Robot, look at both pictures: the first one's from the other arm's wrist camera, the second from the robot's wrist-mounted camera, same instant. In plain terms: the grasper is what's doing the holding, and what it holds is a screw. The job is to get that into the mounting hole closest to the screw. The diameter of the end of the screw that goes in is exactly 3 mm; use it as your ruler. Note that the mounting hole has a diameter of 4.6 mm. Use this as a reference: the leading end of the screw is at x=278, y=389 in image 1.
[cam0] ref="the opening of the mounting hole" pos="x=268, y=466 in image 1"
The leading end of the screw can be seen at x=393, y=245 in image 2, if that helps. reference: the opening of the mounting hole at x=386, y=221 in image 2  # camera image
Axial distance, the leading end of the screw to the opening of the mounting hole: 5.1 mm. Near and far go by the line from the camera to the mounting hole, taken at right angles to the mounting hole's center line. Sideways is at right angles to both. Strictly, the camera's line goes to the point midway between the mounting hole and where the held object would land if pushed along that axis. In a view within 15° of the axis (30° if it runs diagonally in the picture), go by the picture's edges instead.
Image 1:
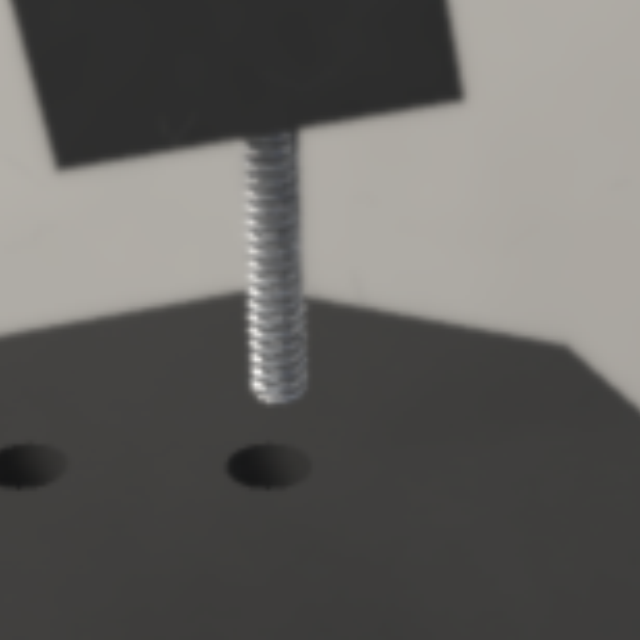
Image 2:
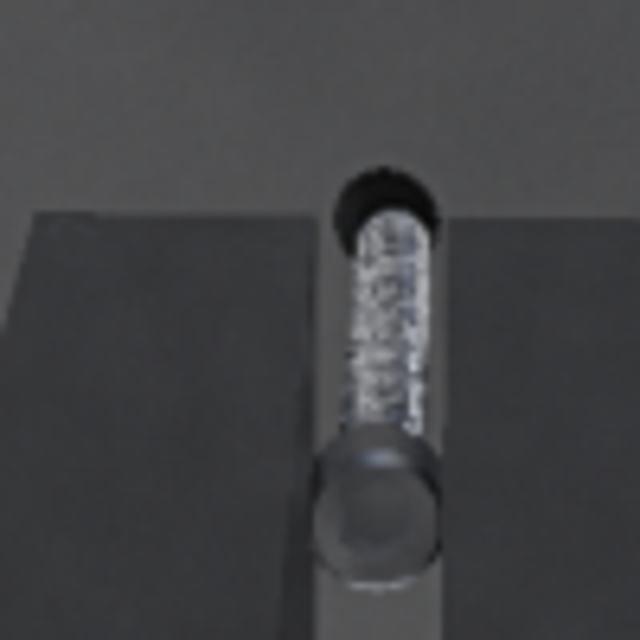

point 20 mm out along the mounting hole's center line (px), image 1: x=267, y=114
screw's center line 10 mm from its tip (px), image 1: x=273, y=221
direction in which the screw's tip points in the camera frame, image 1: [0.02, 0.93, 0.37]
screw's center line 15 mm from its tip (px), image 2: x=384, y=386
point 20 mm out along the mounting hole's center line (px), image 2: x=316, y=389
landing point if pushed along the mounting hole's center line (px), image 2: x=408, y=208
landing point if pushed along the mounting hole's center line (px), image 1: x=279, y=475

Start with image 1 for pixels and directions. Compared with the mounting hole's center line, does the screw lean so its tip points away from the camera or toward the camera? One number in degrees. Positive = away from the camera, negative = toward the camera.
+6

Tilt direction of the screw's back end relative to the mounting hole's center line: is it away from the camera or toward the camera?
toward

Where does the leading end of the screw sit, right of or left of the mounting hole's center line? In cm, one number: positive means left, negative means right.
-0.05

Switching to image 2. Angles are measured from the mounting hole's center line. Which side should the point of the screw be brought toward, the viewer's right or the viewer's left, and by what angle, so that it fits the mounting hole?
The viewer's right, 6°

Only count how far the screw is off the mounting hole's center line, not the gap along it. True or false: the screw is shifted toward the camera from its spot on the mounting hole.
True

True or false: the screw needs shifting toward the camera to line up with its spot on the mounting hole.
False
